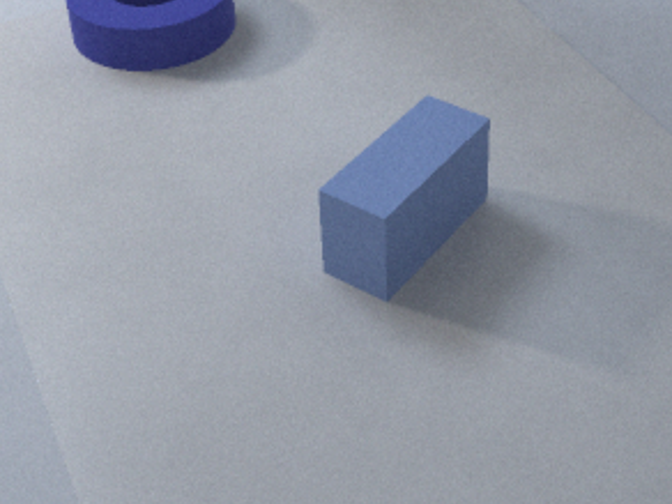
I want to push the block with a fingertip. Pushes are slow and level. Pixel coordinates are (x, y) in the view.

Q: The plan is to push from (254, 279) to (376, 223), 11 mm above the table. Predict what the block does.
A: It slides along with almost no turn.
